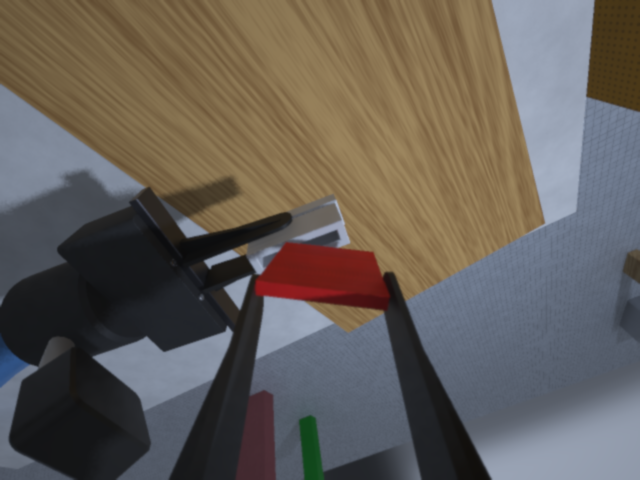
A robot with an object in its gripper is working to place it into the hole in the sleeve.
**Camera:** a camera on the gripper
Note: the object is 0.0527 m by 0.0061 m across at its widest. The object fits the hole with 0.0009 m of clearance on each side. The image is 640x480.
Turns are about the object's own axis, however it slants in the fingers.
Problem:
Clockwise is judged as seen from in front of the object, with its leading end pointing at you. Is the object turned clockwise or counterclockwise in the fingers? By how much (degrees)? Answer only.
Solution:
Counterclockwise, 7 deg

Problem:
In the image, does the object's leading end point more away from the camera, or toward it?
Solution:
Away
